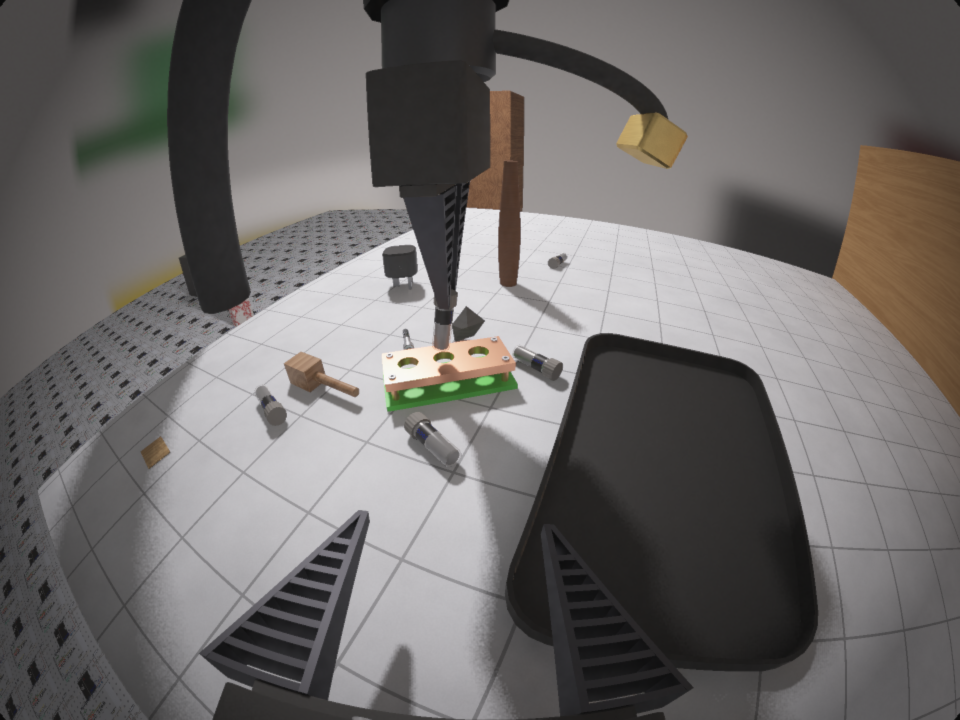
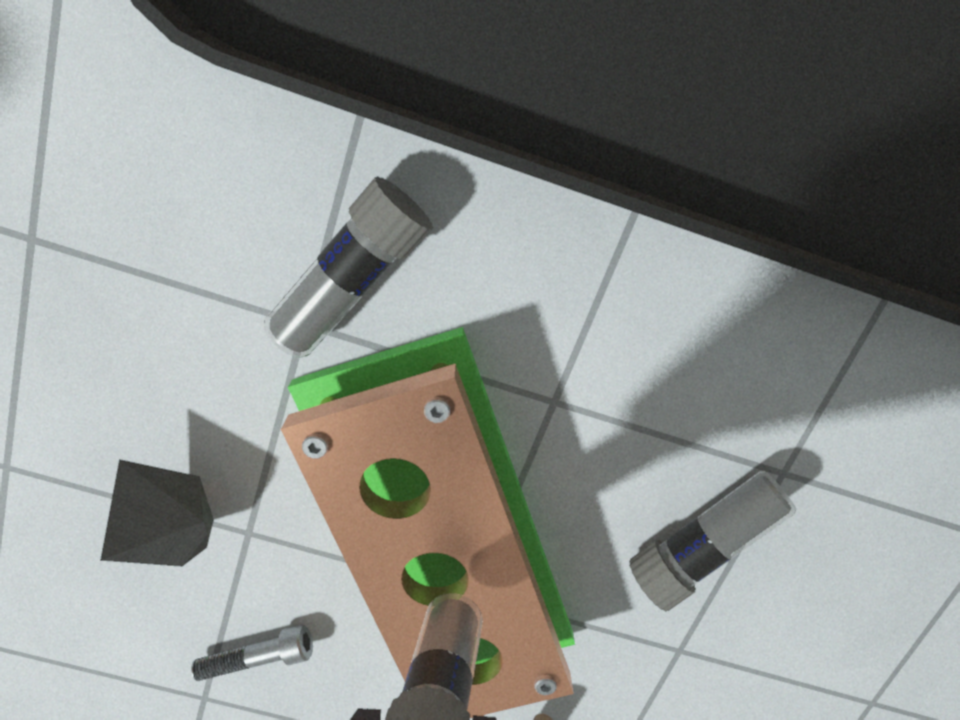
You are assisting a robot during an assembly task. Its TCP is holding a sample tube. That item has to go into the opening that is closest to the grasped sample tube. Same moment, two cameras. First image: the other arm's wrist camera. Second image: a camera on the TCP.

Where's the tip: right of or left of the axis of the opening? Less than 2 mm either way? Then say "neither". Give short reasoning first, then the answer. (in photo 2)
Tip at [454, 616], opening at [435, 580]
Gap along the axis ≈ 10.7 mm
Pushed straight in, it lands at [456, 582]
Its miss has a component of 21.5 px right
Scale that way ≈ 4.46 px/mm
Offset = 21.5 / 4.46 = 4.8 mm
Answer: right
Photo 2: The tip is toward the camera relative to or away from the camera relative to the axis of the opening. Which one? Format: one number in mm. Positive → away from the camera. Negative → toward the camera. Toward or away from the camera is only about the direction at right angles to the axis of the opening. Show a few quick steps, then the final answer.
Photo 2: tip at [454, 616], opening at [435, 580]
Photo 1: tip at [440, 347], opening at [443, 357]
Let g be the gap along the axis, d the offset away from photo 2's camera, and s the offset to the right in photo 2
s ≈ 4.8 mm
In photo 2 it looks 7.0 mm out along the axis: 0.64 g + 0.77 d - 0.02 s = 7.0
In photo 1 it looks -1.4 mm across the axis (right is positive): -0.97 d - 0.24 s = -1.4
Solving: g = 10.8 mm, d = 0.3 mm
Answer: 0.3
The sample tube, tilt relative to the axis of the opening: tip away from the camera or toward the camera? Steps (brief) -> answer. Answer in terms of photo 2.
Tip at [454, 616]
20 mm back along its center line: [439, 679]
If it were straight, that would be at [451, 691]
The difference has a component of 9.9 px toward the camera
At about 4.0 px/mm, that's 9.9 / 4.0 = 2.5 mm
Its rear end leans asin(2.5 / 20) = 7° that way, so its tip points away from the camera
Answer: away
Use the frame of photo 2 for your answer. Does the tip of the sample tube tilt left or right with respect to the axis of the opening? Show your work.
Tip at [454, 616]
20 mm back along its center line: [439, 679]
If it were straight, that would be at [451, 691]
The difference has a component of 12.6 px left
At about 5.36 px/mm, that's 12.6 / 5.36 = 2.4 mm
Its rear end leans asin(2.4 / 20) = 7° that way, so its tip points right
Answer: right
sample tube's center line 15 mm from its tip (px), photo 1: [442, 327]
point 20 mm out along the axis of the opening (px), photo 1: [441, 332]
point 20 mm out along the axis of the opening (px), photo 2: [429, 646]
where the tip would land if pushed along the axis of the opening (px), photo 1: [441, 361]
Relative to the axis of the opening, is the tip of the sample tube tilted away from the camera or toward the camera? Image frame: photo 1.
toward
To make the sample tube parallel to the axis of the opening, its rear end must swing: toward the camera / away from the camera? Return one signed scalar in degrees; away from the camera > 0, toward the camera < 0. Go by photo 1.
-5
